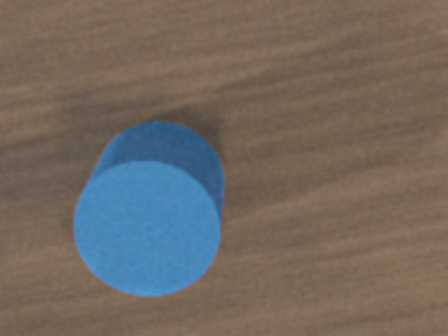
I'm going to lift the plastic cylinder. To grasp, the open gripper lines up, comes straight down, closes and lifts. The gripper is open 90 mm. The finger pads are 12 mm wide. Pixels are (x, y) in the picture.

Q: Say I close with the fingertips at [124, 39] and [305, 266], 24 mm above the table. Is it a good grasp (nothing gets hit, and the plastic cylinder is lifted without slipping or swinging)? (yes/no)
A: no
